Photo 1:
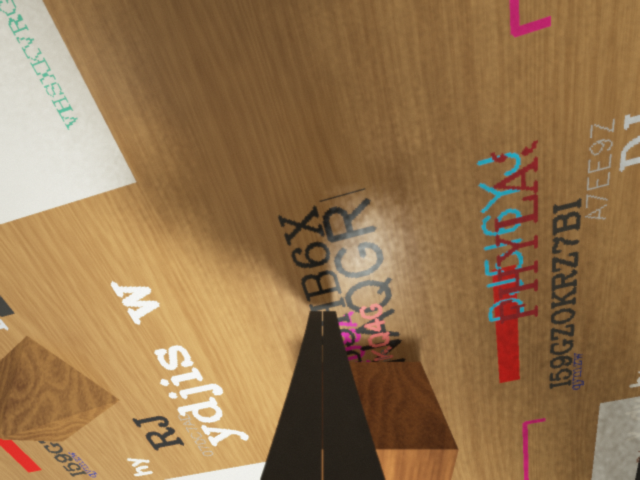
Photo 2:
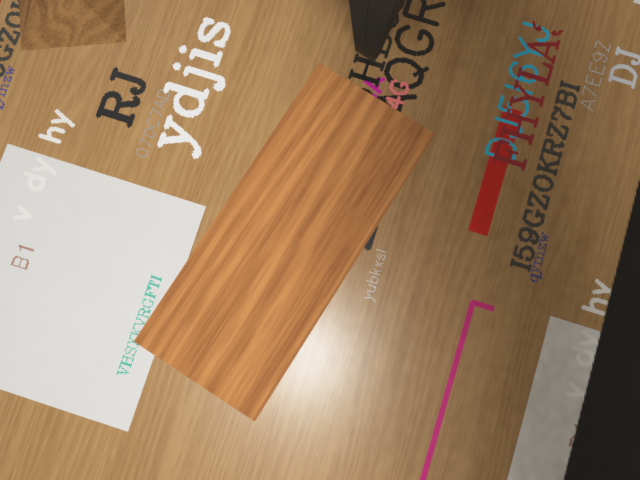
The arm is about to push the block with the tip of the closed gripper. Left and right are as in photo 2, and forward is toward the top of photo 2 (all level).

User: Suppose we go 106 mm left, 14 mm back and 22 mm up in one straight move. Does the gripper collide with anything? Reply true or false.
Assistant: false
